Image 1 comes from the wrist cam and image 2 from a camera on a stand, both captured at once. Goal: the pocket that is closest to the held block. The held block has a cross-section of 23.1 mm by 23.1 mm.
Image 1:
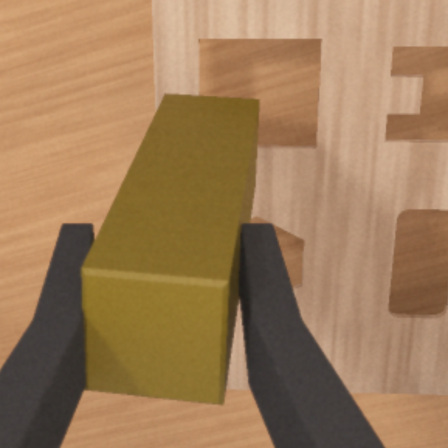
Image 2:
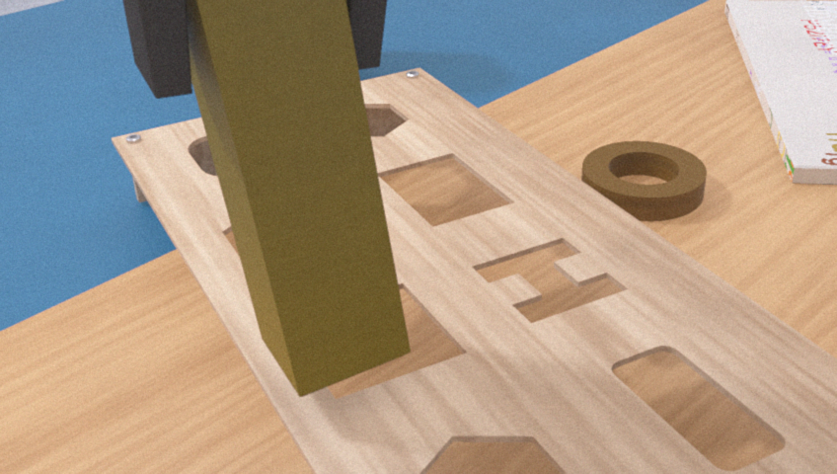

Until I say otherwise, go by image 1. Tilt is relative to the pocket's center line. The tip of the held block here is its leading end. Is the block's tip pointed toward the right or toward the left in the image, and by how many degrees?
Toward the right, 5°
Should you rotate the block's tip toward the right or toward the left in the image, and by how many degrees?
Toward the left, 5°
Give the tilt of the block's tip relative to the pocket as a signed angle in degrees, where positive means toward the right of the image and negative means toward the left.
+5°
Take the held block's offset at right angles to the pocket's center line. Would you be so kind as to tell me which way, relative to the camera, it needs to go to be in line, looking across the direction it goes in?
Toward the camera
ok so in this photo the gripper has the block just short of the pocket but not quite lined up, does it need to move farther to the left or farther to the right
farther to the right
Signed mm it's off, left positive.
11.9 mm
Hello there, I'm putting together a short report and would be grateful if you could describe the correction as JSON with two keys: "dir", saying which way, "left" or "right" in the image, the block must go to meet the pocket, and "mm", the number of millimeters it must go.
{"dir": "right", "mm": 11.9}
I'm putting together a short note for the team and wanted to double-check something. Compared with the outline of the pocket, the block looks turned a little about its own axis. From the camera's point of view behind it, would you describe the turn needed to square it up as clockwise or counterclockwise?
Counterclockwise
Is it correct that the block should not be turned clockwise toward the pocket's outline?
Yes
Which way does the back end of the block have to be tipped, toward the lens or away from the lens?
Away from the lens
